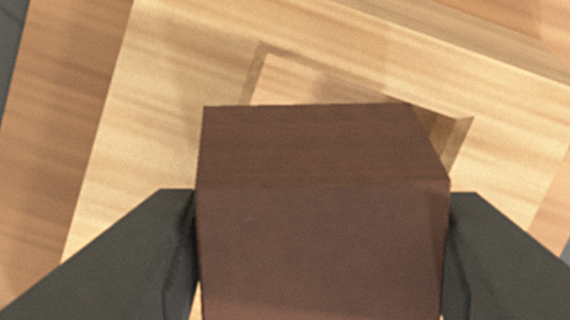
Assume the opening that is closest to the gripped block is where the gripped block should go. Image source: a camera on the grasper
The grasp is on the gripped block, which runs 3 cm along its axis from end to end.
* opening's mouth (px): (329, 179)
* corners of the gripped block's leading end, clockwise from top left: (206, 107), (406, 104), (397, 277), (213, 283)
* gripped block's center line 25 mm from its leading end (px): (319, 277)
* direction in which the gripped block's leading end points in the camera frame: [-0.07, -0.41, 0.91]
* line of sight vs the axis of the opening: 22°
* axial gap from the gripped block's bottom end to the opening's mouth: 11.1 mm
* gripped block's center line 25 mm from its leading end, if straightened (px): (303, 272)
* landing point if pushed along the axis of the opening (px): (307, 170)
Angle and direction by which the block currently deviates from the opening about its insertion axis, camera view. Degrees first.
19° counterclockwise
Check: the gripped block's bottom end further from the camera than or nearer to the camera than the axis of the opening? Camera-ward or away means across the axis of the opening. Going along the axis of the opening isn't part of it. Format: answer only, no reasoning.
nearer
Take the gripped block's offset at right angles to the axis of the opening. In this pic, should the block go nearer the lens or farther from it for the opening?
Farther
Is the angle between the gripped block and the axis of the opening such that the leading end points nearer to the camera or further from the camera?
nearer
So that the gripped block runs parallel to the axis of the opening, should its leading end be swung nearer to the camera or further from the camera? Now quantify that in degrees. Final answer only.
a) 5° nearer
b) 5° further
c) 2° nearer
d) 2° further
d
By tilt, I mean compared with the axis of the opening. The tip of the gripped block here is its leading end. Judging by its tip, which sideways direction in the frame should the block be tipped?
Right
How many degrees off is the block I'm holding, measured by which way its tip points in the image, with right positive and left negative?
-5°
